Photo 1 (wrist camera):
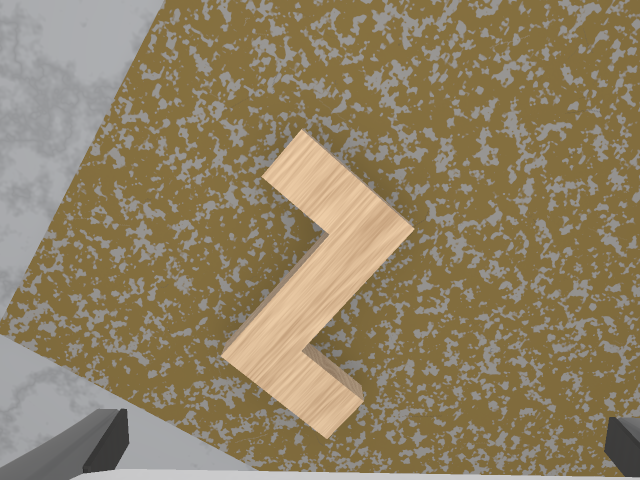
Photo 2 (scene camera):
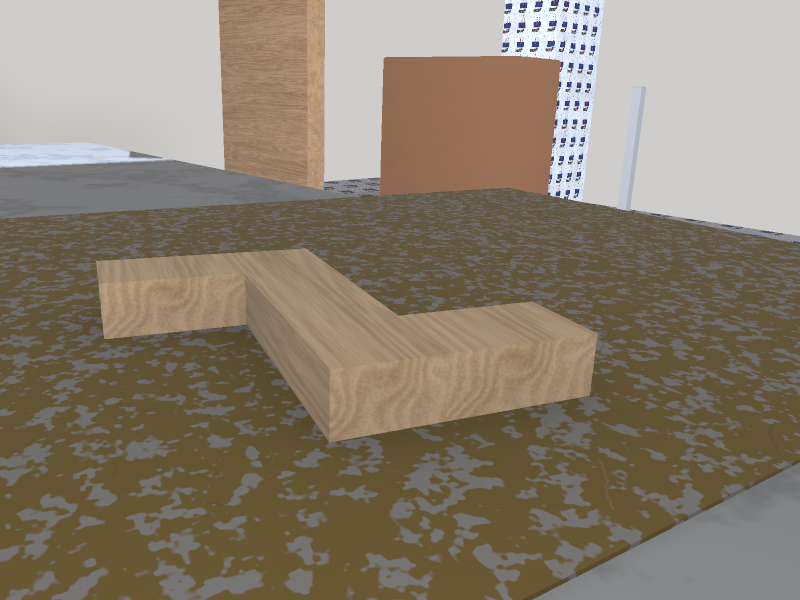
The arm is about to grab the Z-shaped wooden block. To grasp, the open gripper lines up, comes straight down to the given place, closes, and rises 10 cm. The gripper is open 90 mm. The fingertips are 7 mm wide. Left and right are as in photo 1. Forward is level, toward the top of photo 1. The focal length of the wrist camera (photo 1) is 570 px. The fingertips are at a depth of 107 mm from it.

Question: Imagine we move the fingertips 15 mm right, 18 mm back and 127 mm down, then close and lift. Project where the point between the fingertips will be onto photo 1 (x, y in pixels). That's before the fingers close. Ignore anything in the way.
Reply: [378, 297]

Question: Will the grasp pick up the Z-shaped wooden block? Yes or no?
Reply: No
